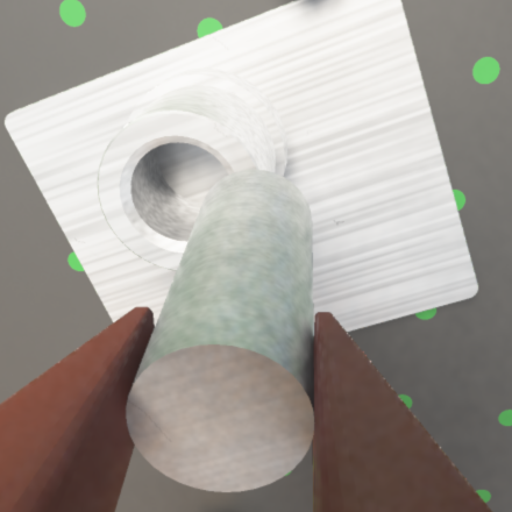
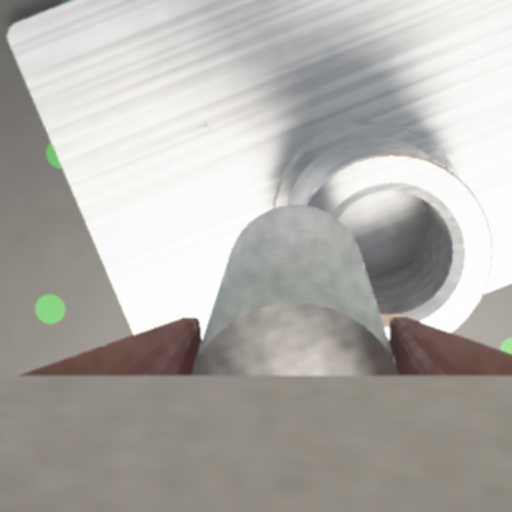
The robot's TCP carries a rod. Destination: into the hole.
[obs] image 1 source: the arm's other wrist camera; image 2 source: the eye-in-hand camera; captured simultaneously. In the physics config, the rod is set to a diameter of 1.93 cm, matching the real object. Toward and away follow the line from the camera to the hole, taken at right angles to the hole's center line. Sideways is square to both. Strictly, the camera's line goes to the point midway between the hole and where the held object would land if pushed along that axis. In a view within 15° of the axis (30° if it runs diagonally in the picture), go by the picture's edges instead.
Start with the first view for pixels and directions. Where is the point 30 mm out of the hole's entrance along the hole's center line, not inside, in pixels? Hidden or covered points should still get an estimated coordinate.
[137, 266]

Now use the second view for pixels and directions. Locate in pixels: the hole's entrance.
[391, 255]

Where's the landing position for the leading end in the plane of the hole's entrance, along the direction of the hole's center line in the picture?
[292, 254]

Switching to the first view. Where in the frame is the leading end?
[255, 223]

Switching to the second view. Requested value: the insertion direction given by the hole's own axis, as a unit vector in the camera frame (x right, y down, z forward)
[-0.04, -0.13, 0.99]

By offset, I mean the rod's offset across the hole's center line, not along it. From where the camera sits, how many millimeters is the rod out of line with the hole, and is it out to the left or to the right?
15 mm, to the left

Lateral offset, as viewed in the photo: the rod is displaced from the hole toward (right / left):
Left

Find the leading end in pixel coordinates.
[295, 271]

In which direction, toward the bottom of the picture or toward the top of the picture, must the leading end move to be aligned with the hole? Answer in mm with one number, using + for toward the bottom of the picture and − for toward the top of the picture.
0

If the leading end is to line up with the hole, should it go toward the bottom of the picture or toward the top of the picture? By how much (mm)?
0 mm

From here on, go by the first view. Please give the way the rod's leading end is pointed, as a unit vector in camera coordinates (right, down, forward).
[0.03, -0.47, 0.88]

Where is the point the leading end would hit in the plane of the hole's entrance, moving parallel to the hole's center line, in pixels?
[262, 201]

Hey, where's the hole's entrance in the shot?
[180, 196]

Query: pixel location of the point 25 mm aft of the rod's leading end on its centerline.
[243, 295]

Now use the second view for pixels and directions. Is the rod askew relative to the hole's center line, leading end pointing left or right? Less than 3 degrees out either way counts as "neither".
neither

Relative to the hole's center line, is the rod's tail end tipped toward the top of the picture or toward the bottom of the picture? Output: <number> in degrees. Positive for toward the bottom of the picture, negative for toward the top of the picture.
-1.0

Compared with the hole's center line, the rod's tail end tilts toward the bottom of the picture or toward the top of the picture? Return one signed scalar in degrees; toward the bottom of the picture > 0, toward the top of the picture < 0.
-1.0

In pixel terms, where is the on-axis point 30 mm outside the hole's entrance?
[426, 313]

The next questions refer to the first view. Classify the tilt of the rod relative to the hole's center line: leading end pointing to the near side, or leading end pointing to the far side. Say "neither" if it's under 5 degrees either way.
neither
